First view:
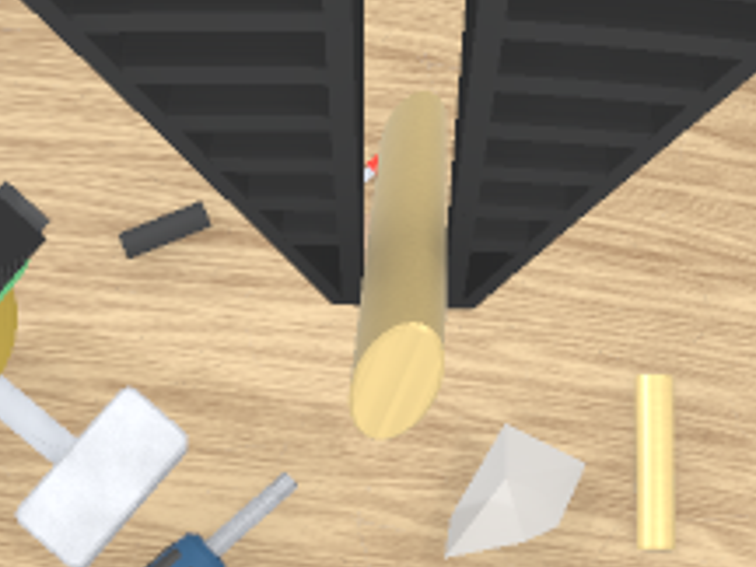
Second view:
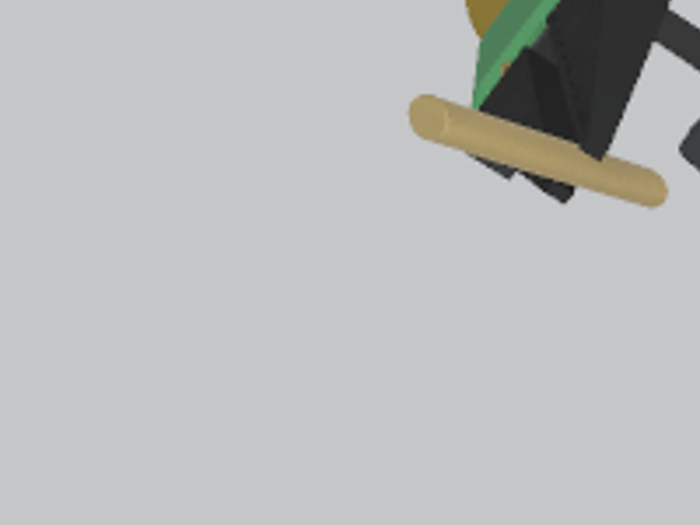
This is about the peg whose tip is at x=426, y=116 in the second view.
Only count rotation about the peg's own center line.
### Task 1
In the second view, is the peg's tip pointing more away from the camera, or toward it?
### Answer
toward

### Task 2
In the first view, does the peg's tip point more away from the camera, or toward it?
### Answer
away

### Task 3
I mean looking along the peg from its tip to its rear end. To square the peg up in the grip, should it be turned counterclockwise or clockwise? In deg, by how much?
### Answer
18.7 degrees clockwise

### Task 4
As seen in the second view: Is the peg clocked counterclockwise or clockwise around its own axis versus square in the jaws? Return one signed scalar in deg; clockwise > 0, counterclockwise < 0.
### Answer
-18.7
